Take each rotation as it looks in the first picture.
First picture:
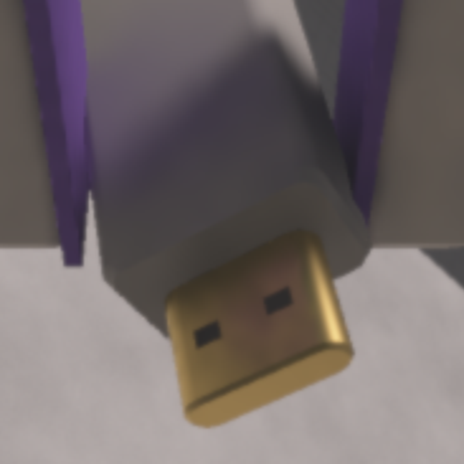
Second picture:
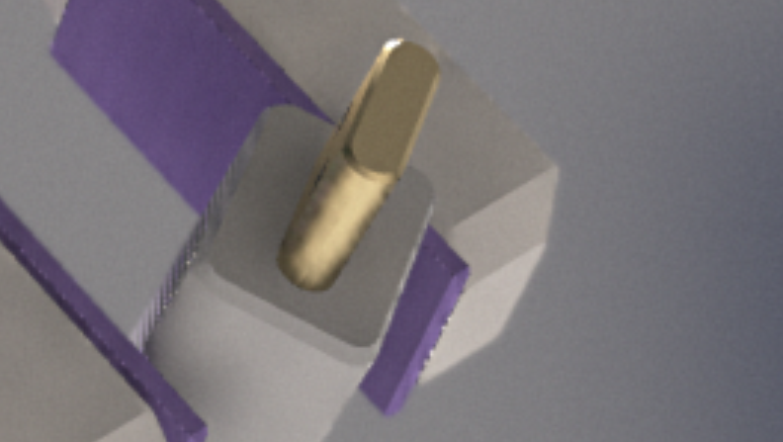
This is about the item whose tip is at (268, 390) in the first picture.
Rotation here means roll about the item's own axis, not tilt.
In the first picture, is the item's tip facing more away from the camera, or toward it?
Toward
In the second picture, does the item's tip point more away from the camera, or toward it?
Toward
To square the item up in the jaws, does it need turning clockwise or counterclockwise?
Clockwise
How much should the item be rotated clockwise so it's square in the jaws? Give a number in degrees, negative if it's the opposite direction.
+29
